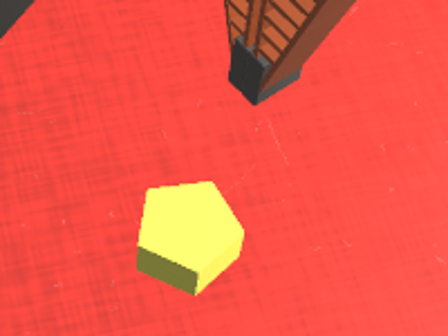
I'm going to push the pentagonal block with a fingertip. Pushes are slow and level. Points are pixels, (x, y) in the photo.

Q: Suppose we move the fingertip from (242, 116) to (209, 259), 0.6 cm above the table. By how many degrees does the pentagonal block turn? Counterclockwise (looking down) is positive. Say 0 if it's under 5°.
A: -38
